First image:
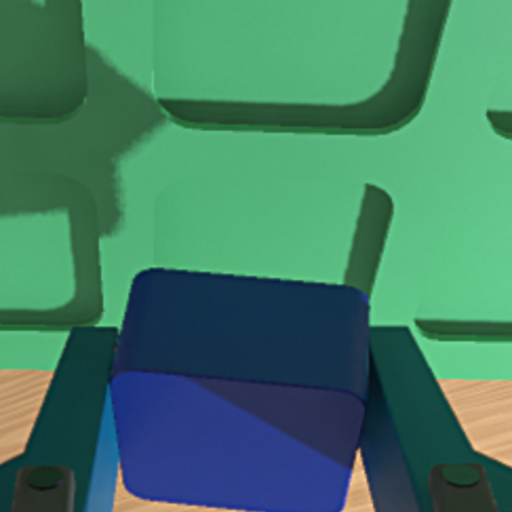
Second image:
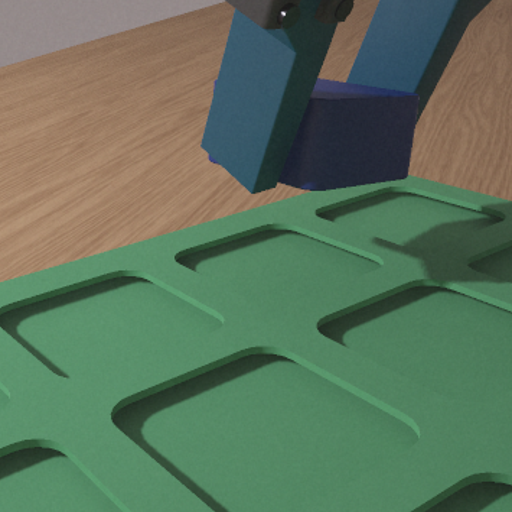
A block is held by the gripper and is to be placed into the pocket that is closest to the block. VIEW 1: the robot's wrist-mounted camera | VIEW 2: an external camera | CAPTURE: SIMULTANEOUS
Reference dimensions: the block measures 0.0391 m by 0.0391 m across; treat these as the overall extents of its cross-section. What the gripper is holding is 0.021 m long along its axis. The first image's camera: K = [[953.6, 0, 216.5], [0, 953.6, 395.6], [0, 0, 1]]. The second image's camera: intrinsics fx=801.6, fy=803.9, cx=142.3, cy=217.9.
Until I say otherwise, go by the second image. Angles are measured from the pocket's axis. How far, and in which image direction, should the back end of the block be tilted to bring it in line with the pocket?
6° to the left
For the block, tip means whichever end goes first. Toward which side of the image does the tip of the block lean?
Left
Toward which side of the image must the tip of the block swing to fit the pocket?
Right
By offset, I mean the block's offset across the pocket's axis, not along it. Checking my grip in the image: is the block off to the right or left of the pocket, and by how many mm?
Right, 8 mm
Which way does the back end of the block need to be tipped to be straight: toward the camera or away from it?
The back end needs to be tipped toward the camera.
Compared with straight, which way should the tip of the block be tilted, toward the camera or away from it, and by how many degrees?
Away from the camera, 5°
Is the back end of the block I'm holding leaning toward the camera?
No.
